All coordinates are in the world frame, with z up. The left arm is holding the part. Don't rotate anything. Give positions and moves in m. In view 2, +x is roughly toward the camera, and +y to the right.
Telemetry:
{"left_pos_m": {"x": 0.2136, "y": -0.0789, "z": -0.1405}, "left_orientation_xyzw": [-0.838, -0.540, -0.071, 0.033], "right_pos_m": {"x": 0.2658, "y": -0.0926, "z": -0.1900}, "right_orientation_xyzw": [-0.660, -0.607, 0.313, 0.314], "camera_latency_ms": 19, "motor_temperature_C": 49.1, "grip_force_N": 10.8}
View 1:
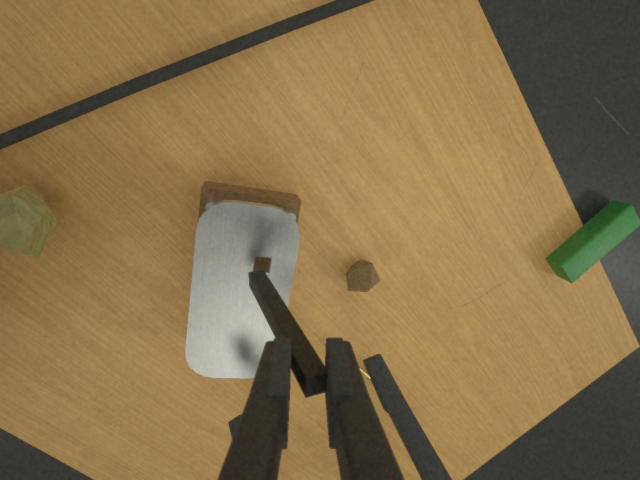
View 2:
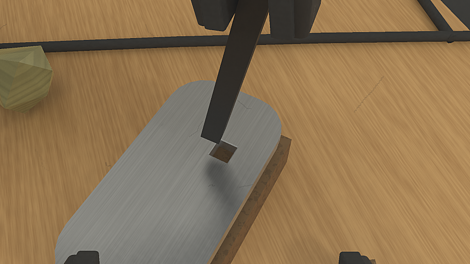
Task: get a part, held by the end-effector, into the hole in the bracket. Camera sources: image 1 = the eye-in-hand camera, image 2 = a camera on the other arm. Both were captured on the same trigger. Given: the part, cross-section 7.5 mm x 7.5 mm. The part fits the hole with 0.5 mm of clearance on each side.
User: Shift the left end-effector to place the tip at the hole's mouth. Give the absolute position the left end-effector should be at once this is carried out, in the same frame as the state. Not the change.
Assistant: {"x": 0.2138, "y": -0.0751, "z": -0.1534}
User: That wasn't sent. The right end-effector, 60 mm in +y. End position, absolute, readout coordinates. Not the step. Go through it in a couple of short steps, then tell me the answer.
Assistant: Now at {"x": 0.2658, "y": -0.0926, "z": -0.1900}
Move by {"x": 0.0000, "y": 0.0600, "z": 0.0000}
x: 0.2658 + 0.0000 = 0.2658
y: -0.0926 + 0.0600 = -0.0326
z: -0.1900 + 0.0000 = -0.1900
Final answer: {"x": 0.2658, "y": -0.0326, "z": -0.1900}
